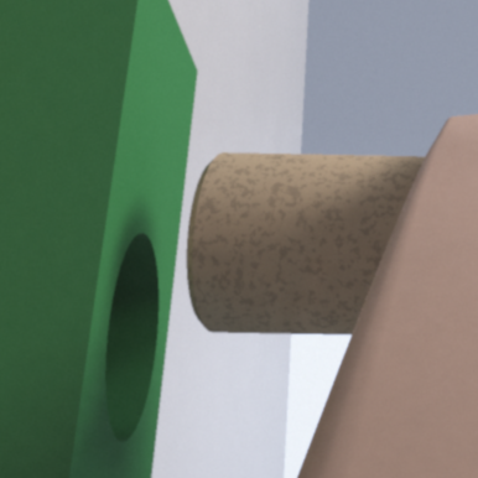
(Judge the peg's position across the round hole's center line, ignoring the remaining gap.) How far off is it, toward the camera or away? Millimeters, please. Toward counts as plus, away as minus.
+4.0 mm
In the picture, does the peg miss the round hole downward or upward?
It misses upward in the picture.
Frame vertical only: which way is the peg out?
Toward the top
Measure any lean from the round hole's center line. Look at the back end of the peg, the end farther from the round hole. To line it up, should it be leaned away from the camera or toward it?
Away
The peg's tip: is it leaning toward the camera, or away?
away
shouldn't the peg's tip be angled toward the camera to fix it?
yes
